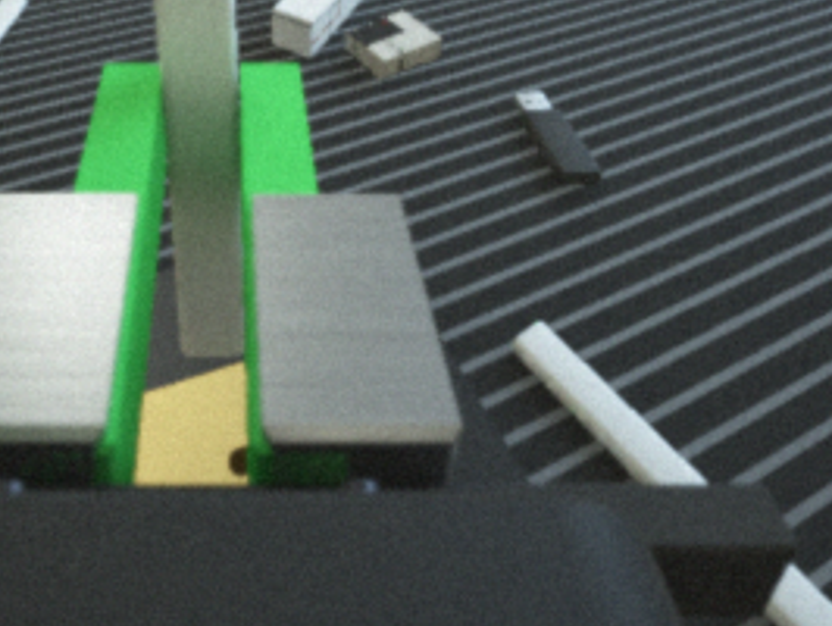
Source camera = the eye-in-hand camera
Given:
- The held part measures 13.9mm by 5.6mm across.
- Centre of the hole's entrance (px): (257, 456)
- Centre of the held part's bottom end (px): (214, 345)
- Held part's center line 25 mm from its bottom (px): (208, 246)

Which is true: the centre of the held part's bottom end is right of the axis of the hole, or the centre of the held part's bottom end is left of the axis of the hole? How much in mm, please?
Left, 10 mm

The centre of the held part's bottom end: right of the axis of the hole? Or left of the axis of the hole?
Left

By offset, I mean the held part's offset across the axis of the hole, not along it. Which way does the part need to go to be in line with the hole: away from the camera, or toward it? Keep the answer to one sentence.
It needs to go away from the camera.

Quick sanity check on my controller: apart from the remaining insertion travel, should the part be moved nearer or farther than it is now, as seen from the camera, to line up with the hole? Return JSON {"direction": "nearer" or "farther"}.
{"direction": "farther"}
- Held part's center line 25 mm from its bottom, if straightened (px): (213, 257)

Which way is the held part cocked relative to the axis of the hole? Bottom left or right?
Right

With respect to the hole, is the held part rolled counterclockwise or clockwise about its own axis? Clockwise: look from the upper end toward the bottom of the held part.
Clockwise

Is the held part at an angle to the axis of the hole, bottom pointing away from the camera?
No
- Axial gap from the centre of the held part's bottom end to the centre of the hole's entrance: 43 mm
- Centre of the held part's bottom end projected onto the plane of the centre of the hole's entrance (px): (215, 472)
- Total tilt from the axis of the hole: 7°
